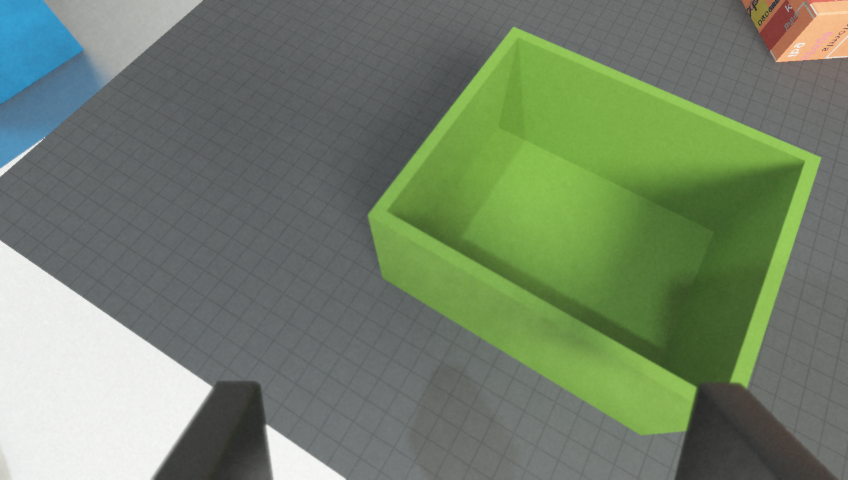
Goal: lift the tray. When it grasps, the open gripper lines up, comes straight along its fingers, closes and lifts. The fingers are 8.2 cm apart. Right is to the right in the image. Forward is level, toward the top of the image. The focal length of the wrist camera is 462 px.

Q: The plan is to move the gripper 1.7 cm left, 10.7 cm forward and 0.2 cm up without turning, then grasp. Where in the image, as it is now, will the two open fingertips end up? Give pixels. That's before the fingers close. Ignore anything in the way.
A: (262, 41) and (542, 41)

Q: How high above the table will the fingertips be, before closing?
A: 7.9 cm

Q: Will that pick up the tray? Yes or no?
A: No

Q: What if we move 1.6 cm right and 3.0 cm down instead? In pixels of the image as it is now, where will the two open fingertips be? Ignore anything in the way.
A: (366, 440) and (687, 442)

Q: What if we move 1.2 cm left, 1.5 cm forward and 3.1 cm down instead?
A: (268, 381) and (569, 382)
